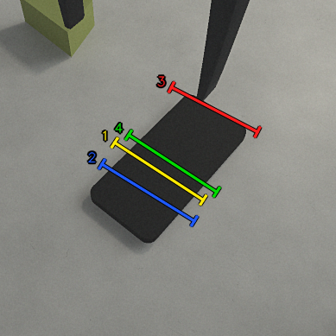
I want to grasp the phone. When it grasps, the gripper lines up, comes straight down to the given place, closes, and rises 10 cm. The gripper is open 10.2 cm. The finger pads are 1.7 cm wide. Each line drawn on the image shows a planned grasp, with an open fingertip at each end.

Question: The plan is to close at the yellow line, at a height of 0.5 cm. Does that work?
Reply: Yes
